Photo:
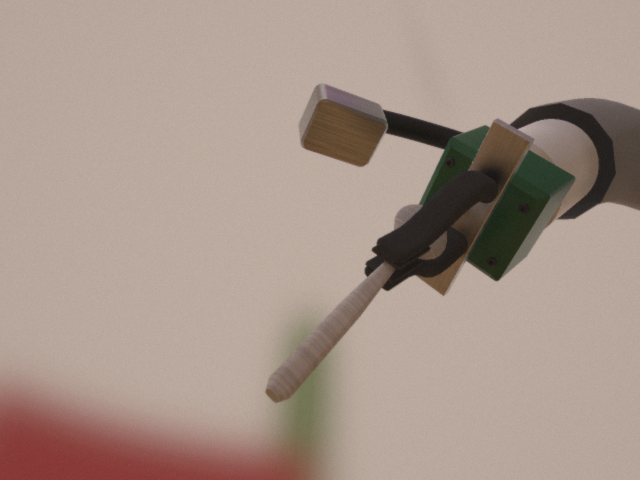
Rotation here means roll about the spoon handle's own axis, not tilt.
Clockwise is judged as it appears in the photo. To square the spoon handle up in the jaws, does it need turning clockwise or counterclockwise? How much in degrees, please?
18° counterclockwise

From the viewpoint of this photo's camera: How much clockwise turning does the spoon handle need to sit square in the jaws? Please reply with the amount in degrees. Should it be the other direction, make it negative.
-18

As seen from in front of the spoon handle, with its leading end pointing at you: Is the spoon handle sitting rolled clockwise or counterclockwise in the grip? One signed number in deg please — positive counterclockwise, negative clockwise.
-18

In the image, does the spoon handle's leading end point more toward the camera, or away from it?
Toward
